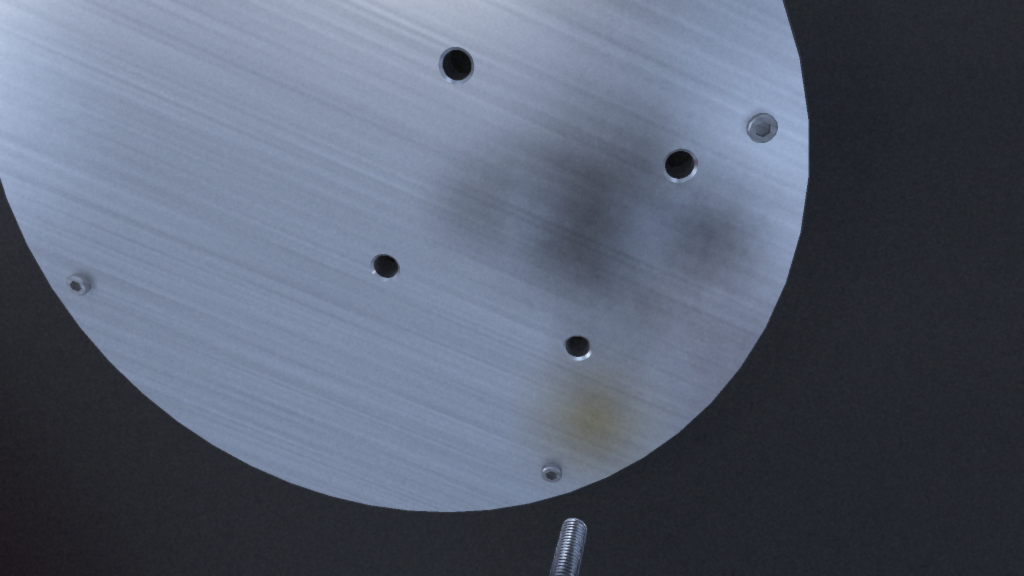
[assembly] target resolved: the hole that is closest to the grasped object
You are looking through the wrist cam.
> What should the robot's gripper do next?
Swing the grasped object's back end 7° right and 8° to the far side, pivoting on its tip. Shift the grasped object 1 mm left and 8 mm to the near side. Then guide it straight in.
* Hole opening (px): (577, 348)
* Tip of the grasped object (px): (574, 527)
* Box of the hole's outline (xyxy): [565, 337, 589, 358]
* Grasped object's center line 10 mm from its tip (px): (563, 574)
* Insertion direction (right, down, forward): [0.12, -0.46, 0.88]
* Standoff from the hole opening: 39 mm
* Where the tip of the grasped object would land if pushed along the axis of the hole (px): (581, 380)
